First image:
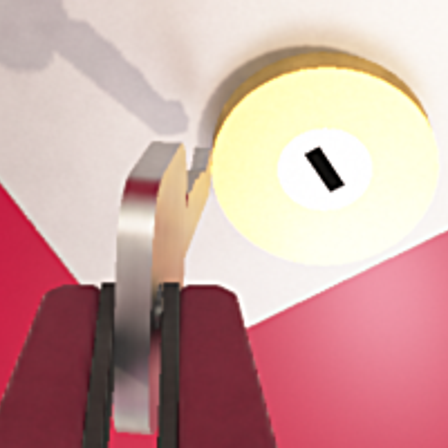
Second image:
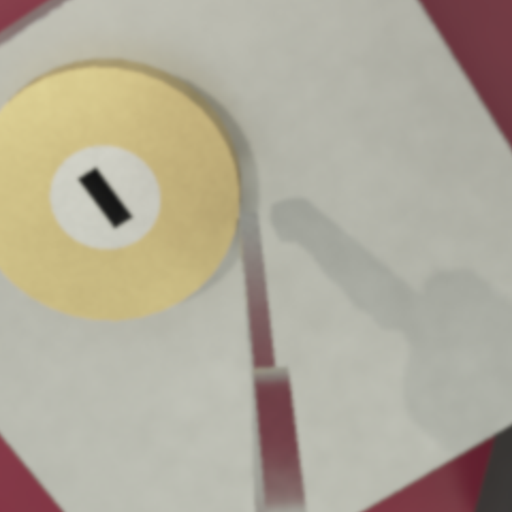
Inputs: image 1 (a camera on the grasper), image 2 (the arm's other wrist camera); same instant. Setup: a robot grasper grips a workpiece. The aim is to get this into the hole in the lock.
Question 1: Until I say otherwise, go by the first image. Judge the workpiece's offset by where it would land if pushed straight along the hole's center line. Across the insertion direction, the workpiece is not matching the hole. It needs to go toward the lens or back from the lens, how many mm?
Back from the lens, 3 mm.
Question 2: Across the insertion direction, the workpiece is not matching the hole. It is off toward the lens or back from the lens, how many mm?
Toward the lens, 3 mm.
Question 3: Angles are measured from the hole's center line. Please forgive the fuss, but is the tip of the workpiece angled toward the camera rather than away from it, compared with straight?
No
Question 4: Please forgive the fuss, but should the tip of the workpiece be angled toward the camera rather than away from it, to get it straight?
Yes
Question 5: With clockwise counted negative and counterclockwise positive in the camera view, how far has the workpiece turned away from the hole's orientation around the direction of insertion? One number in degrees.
-32°
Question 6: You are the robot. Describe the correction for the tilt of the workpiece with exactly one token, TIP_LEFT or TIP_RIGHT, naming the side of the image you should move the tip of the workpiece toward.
TIP_LEFT
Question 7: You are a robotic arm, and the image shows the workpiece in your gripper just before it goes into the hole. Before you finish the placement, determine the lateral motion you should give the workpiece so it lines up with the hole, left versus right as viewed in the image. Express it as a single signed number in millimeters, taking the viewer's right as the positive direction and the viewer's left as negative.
+17 mm
